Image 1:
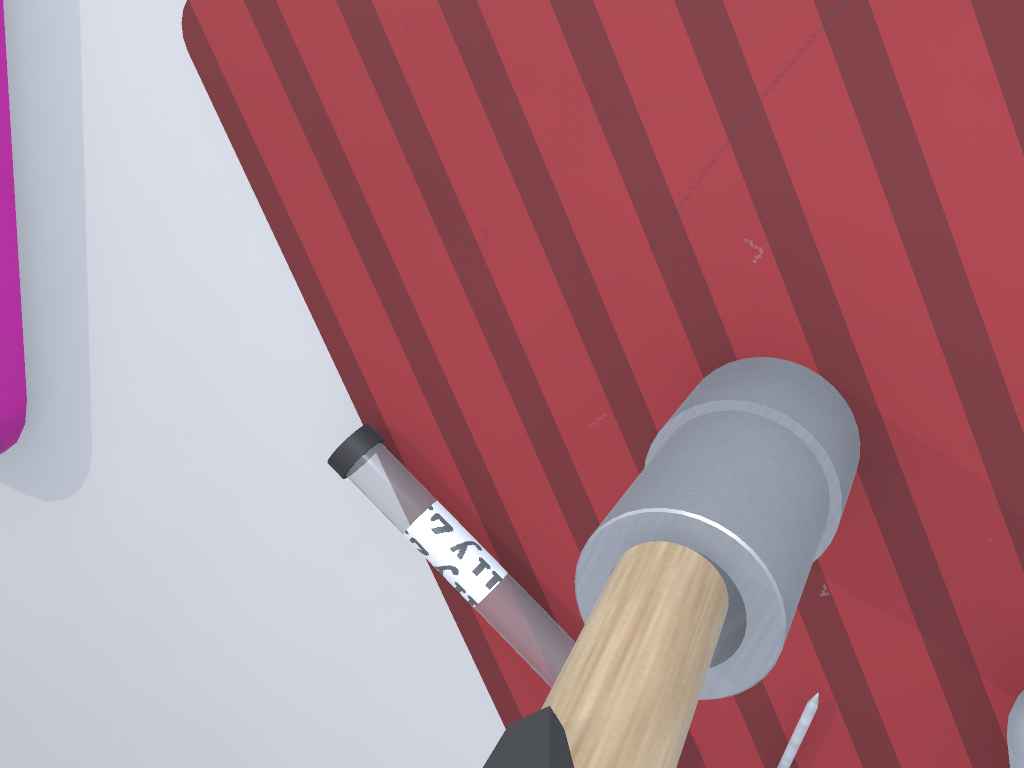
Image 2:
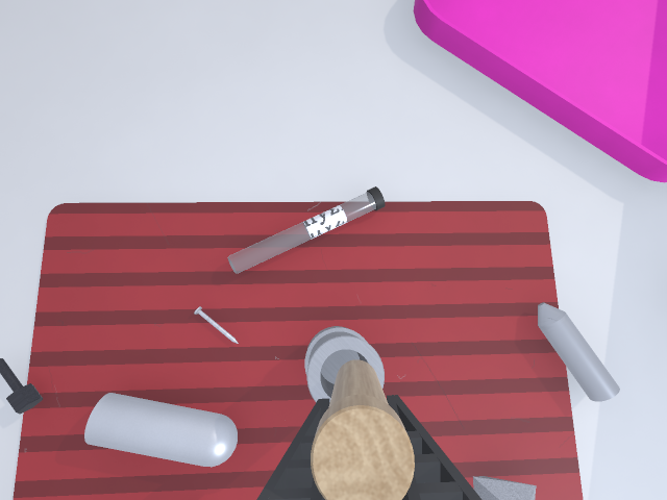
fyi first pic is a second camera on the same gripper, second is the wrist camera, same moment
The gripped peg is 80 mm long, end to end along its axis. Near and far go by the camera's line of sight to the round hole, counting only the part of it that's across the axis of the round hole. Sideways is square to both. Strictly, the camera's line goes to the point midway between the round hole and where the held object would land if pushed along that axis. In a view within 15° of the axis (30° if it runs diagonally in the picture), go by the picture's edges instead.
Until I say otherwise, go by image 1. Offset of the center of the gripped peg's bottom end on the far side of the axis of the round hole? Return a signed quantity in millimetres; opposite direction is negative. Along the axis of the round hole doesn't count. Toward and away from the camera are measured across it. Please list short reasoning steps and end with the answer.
Tip at (672, 583), round hole at (674, 607)
Gap along the axis ≈ 0.8 mm
Pushed straight in, it lands at (674, 580)
Its miss has a component of 23.6 px toward the camera
Scale that way ≈ 5.63 px/mm
Offset = 23.6 / 5.63 = 4.2 mm
Final answer: -4.2
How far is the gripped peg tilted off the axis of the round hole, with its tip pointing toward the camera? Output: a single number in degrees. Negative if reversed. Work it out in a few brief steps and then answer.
Tip at (672, 583)
30 mm back along its center line: (610, 731)
If it were straight, that would be at (599, 710)
The difference has a component of 11.9 px away from the camera
At about 6.33 px/mm, that's 11.9 / 6.33 = 1.9 mm
Its back end leans asin(1.9 / 30) = 4° that way, so its tip points toward the camera
Final answer: 4
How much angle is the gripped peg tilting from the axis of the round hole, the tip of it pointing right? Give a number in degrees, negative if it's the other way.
-4
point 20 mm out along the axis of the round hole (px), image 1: (629, 688)
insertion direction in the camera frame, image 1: [0.43, -0.33, 0.84]
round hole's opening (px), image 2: (346, 375)
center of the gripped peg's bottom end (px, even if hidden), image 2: (356, 380)
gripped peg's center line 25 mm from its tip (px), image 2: (357, 394)
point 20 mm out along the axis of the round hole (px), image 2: (350, 385)
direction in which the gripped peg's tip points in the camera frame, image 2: [0.05, 0.17, 0.98]
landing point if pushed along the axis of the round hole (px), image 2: (356, 380)
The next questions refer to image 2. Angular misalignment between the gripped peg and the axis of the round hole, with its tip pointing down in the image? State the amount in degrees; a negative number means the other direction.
-1
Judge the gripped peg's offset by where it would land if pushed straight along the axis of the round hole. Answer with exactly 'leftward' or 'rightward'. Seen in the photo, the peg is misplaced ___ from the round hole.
rightward
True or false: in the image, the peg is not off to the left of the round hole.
True
